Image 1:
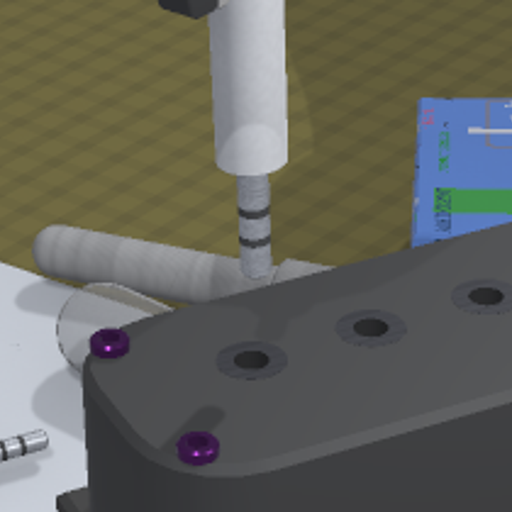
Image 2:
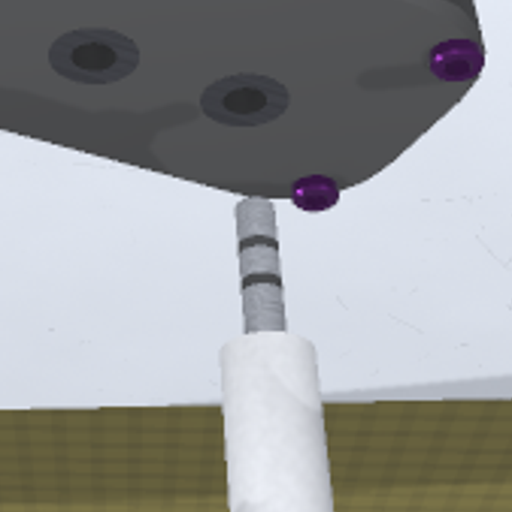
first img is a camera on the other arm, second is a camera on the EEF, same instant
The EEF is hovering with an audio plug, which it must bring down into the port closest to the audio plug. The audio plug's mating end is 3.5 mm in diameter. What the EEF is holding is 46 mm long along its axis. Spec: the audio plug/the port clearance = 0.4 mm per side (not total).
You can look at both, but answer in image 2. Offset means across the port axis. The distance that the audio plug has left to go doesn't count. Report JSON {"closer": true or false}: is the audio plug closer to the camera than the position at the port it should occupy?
{"closer": true}
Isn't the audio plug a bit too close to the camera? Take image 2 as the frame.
Yes
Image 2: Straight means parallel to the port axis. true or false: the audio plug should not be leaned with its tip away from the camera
false
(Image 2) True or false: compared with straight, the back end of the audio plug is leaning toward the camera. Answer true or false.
false
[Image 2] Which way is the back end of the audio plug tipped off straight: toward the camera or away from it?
The back end is tipped away from the camera.
